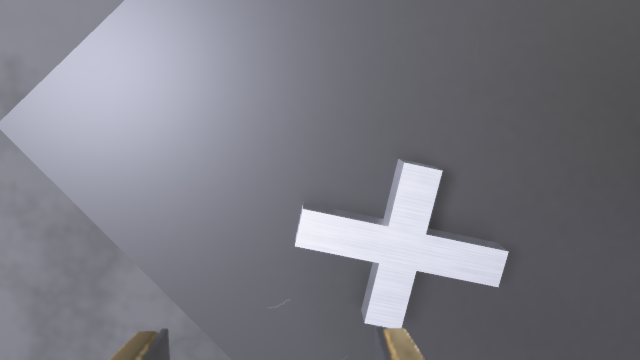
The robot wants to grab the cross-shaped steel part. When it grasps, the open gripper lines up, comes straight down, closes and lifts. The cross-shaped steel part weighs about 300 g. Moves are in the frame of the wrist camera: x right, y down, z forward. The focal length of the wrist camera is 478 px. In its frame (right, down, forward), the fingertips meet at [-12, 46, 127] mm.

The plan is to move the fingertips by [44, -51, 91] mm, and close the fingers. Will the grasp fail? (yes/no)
no
